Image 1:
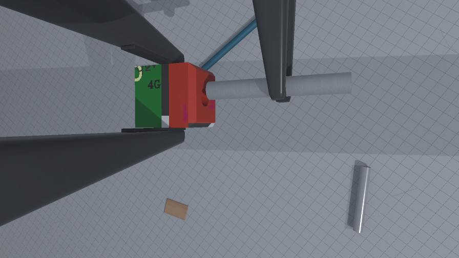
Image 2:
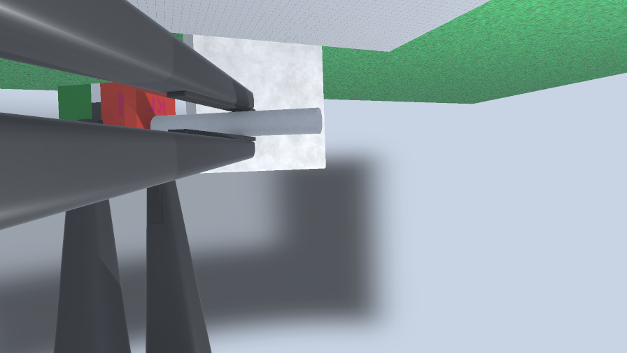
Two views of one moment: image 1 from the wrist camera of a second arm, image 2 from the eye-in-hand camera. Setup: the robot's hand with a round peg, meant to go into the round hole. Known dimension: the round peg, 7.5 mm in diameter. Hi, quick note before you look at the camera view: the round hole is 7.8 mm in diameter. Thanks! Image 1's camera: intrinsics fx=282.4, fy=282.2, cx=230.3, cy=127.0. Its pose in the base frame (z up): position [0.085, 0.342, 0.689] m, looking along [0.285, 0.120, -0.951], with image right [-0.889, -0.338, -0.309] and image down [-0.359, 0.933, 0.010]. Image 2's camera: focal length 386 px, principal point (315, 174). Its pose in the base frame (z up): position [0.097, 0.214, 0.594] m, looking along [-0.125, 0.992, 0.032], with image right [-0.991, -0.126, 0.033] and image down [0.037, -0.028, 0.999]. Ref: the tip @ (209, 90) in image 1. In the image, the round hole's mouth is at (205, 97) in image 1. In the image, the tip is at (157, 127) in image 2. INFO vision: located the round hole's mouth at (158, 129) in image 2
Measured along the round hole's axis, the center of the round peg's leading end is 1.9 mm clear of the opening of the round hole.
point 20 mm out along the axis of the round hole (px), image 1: (252, 95)
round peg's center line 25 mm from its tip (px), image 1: (269, 87)
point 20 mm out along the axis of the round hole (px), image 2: (212, 127)
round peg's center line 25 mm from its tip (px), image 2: (228, 124)
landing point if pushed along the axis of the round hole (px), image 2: (152, 127)
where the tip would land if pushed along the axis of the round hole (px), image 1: (205, 91)

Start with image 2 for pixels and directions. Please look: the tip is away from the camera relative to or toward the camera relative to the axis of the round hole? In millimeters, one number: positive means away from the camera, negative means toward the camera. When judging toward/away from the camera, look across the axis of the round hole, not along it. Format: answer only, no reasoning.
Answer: -2.5

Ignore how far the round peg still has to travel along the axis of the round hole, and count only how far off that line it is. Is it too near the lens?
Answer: Yes
